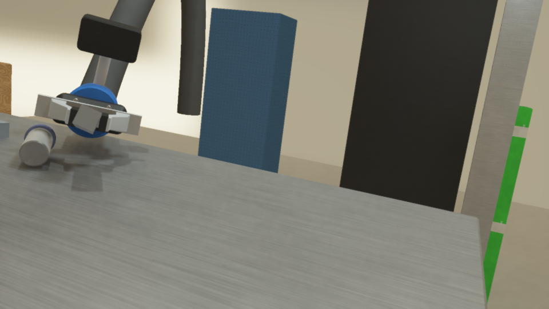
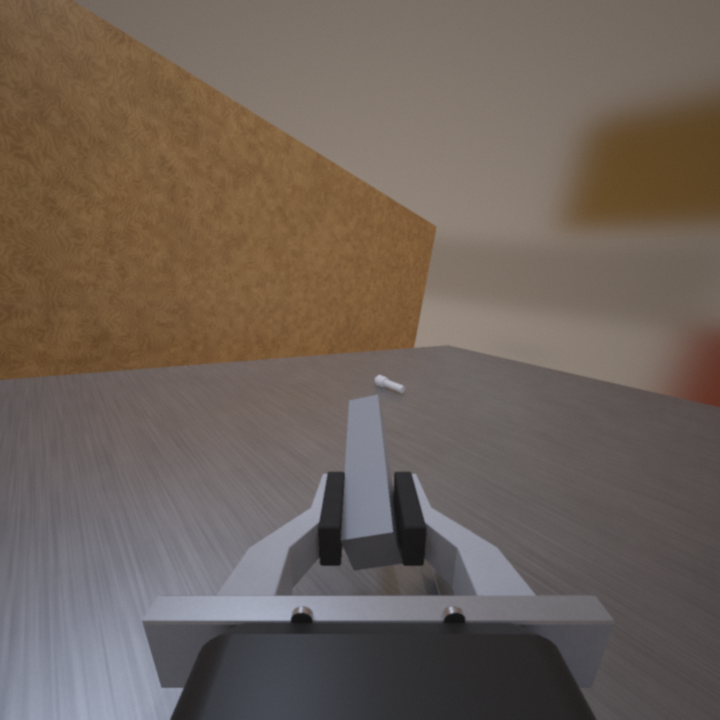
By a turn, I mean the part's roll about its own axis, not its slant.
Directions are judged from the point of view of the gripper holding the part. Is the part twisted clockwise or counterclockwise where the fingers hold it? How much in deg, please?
13.9° counterclockwise
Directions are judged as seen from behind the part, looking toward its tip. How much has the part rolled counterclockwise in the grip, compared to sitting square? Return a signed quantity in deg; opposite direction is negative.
13.9
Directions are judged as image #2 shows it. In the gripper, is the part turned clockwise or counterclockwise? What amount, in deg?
13.9° counterclockwise
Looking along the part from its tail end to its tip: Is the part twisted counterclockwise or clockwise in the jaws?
Counterclockwise
